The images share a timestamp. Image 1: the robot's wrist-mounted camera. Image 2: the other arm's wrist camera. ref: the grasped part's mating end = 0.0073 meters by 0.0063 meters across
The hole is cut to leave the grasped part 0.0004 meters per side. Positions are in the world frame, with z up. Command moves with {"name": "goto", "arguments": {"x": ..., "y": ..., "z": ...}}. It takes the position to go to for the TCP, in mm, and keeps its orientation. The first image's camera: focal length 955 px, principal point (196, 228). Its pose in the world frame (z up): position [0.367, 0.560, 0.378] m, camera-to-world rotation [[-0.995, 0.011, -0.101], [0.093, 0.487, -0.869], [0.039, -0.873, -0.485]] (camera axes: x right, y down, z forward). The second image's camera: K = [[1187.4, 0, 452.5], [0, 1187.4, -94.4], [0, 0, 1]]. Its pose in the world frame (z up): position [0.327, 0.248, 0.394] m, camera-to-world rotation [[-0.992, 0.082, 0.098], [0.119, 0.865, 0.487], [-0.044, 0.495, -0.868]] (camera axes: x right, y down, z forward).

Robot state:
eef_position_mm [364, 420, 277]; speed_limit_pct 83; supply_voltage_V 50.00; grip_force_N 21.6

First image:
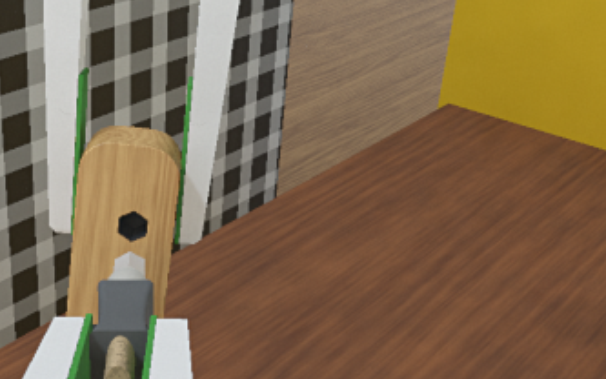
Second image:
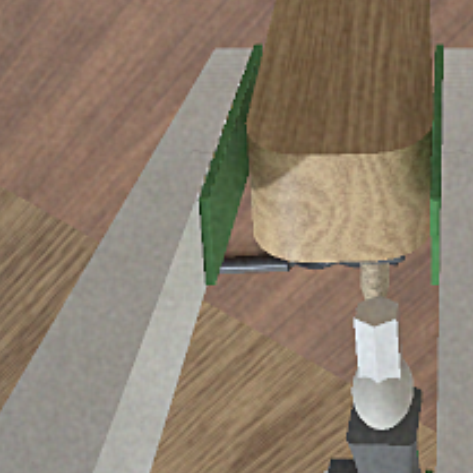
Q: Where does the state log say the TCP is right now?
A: [364, 420, 277]
